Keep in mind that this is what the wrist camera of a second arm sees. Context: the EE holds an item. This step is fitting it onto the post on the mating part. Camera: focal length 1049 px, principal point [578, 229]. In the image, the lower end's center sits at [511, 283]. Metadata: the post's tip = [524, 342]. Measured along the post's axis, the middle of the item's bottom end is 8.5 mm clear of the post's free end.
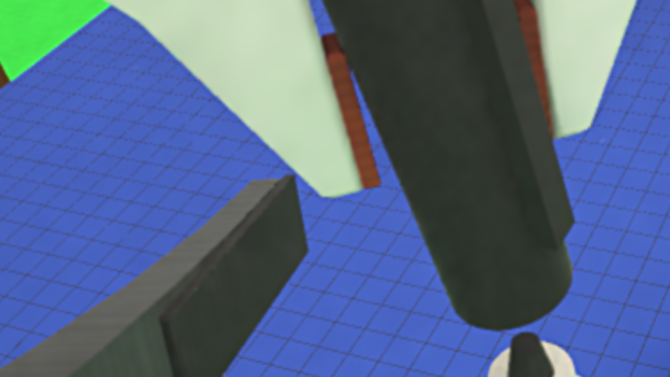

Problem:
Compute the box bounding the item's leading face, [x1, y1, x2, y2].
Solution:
[450, 238, 573, 332]
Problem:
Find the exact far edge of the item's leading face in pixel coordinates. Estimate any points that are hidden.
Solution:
[503, 241]
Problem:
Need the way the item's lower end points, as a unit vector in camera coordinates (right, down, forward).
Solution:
[0.20, 0.71, 0.68]
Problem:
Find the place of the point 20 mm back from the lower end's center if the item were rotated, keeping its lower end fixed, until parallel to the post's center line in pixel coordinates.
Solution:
[486, 150]
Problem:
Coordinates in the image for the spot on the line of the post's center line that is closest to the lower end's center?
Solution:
[515, 293]
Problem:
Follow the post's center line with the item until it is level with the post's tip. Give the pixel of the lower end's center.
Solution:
[520, 332]
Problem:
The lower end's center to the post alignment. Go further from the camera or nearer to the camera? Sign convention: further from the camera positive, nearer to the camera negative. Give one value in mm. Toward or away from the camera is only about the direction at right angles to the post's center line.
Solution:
-1.9
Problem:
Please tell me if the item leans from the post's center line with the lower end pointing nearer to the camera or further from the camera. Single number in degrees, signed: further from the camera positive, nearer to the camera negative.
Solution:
+1.0
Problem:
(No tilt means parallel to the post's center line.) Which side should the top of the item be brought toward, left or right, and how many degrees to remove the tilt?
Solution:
Right, 6.5°
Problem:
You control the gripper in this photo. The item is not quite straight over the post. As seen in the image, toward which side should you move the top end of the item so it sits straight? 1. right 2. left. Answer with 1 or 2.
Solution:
1
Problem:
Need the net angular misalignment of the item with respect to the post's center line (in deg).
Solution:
6.5
